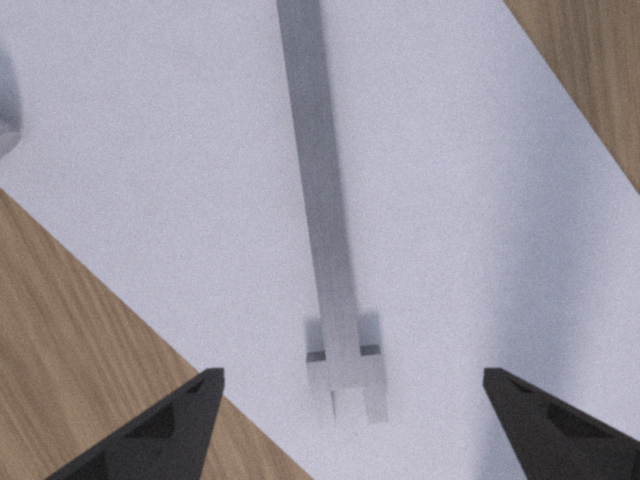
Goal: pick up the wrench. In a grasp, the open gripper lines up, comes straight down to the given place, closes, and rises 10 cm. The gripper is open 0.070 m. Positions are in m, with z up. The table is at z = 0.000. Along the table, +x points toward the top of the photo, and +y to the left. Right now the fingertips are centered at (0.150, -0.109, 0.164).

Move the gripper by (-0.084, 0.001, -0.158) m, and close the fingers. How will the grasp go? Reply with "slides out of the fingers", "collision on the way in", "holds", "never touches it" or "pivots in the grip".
pivots in the grip
